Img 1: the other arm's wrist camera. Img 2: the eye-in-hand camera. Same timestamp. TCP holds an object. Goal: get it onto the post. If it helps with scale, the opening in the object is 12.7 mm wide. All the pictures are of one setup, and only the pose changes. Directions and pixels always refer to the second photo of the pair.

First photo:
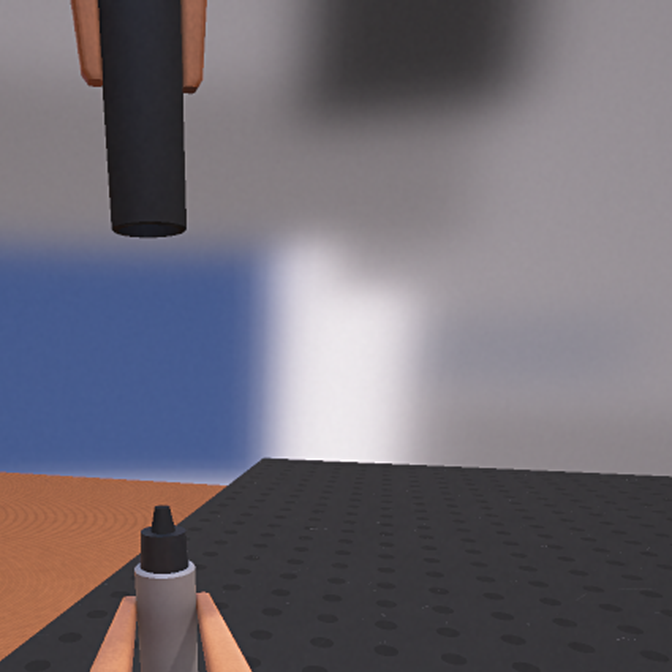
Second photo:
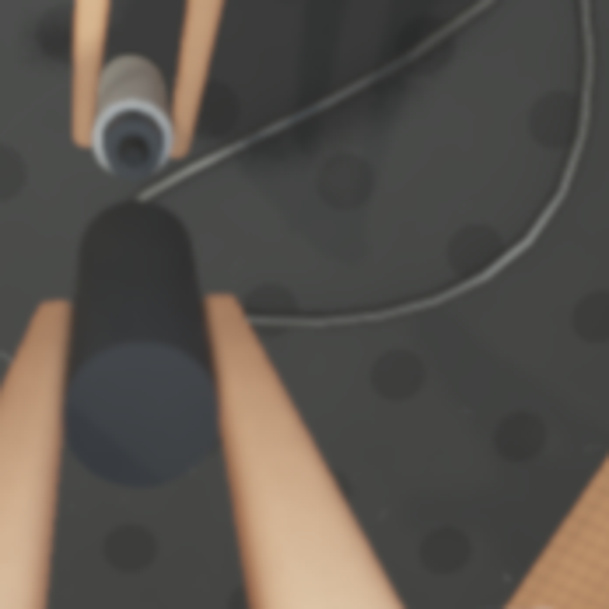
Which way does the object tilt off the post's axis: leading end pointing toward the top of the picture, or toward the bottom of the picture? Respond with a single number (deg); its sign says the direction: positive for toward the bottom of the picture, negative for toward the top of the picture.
0.0
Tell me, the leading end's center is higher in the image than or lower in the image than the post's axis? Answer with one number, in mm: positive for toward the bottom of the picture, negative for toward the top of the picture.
0
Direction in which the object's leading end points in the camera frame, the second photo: [-0.08, -0.29, 0.95]

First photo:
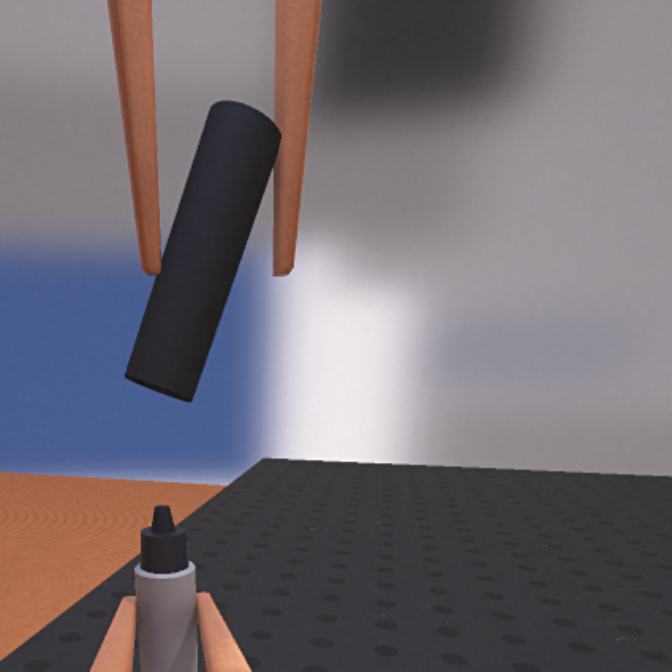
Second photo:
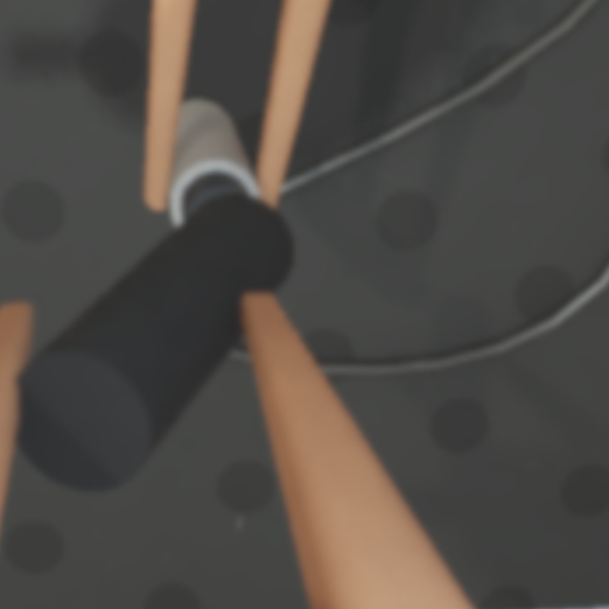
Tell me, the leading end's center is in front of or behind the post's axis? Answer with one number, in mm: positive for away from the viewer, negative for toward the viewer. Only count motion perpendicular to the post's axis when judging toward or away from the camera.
-5
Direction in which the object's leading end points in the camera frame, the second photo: [0.31, -0.33, 0.89]
